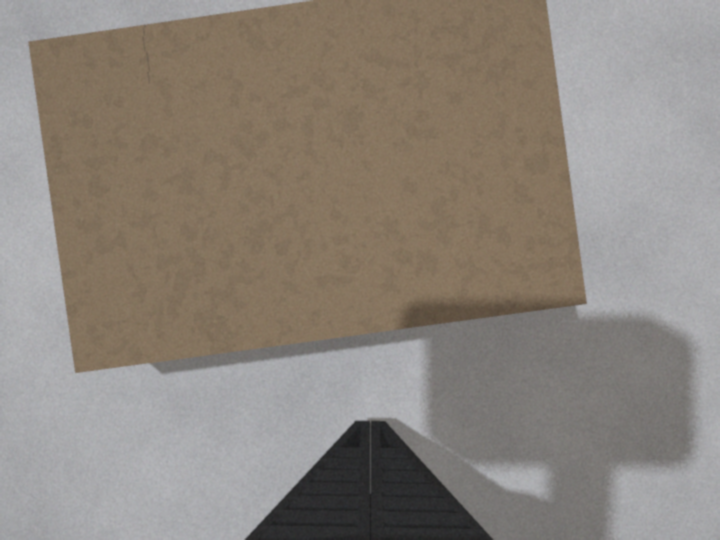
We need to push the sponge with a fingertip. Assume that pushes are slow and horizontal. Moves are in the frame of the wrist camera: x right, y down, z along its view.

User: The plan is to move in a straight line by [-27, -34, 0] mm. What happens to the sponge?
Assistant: It slides, and turns clockwise by about 15° (seen from above).

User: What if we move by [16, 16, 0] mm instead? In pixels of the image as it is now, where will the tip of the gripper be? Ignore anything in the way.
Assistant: [436, 500]

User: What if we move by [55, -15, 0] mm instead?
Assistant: [604, 367]
